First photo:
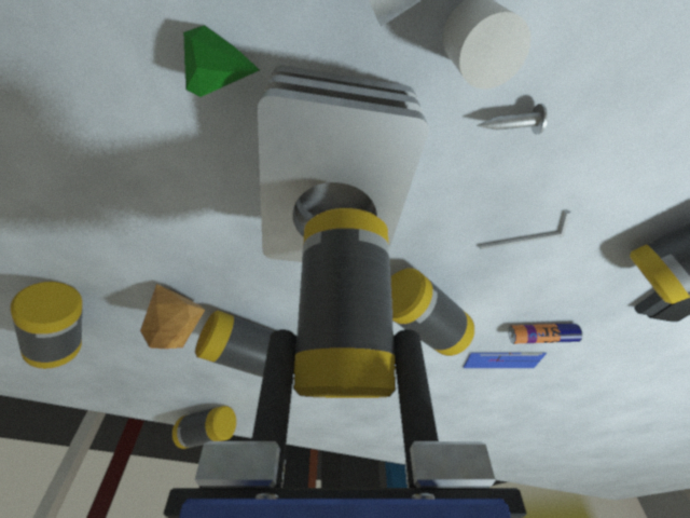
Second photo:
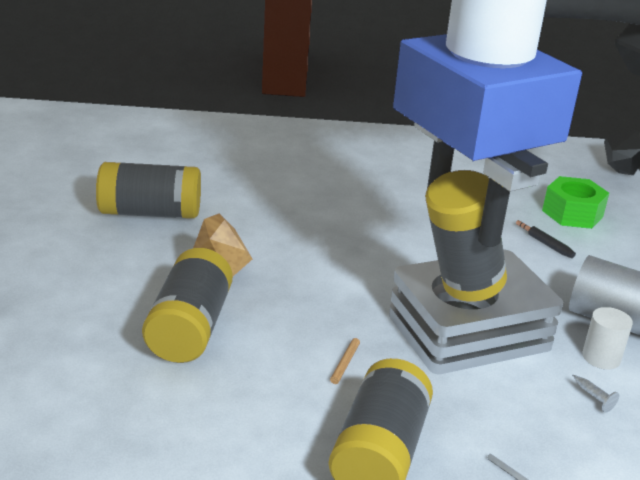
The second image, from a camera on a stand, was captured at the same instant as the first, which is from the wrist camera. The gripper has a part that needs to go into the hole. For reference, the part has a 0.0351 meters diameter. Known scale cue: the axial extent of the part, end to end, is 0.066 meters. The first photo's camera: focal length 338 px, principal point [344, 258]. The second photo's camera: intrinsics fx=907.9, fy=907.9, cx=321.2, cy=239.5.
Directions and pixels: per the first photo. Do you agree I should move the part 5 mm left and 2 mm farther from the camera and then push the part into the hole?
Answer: Not yet. Tilt the part's tail end 19.7° closer to the camera, pivoting on its leading end. Then make that move, and guide it straight in.
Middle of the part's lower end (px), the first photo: [346, 228]
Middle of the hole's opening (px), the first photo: [334, 218]
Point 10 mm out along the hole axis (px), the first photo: [334, 233]
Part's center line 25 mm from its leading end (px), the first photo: [345, 284]
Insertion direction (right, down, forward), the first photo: [0.00, -0.72, 0.70]
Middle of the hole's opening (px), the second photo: [465, 289]
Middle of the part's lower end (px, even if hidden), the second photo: [475, 281]
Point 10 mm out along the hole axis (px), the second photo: [467, 275]
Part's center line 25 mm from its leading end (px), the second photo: [469, 247]
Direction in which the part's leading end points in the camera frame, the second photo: [0.23, 0.74, 0.63]
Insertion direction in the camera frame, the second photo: [-0.07, 0.85, 0.51]
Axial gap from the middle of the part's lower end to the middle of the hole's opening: 8 mm
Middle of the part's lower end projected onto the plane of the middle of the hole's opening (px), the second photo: [472, 293]
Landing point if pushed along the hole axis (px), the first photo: [346, 216]

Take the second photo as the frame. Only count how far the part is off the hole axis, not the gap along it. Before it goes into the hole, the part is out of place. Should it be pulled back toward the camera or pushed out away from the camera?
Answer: Pushed out

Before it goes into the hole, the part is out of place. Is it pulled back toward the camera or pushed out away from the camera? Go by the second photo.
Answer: Pulled back

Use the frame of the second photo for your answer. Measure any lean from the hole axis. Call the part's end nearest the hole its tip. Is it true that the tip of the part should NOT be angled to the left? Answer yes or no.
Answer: no

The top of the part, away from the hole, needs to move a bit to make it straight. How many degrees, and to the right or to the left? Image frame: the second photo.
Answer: 14.5° to the right
